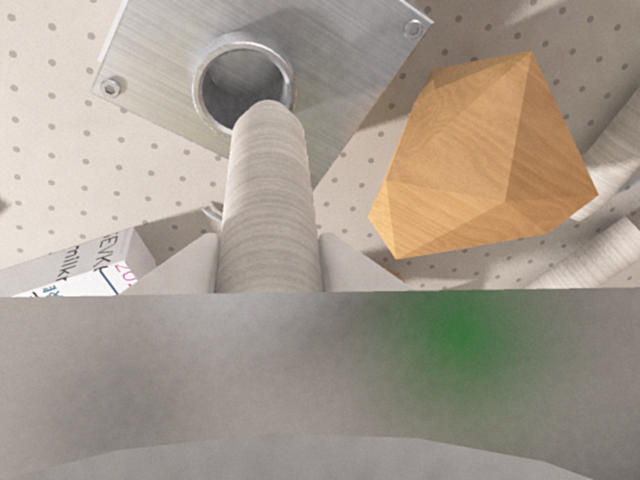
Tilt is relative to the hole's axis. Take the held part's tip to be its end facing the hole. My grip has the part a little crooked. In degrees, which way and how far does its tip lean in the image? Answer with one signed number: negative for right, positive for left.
-2°
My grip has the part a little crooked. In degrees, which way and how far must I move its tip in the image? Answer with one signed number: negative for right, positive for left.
2°
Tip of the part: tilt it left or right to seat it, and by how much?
Left by 2°
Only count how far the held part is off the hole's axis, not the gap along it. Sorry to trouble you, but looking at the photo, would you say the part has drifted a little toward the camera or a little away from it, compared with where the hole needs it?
away
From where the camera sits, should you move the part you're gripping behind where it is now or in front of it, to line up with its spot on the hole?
In front
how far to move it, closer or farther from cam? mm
closer, 7.9 mm
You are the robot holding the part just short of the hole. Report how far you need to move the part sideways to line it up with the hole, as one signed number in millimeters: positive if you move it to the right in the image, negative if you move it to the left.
-7.1 mm
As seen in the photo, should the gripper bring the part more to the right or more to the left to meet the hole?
It should bring it more to the left.
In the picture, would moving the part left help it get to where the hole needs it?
Yes
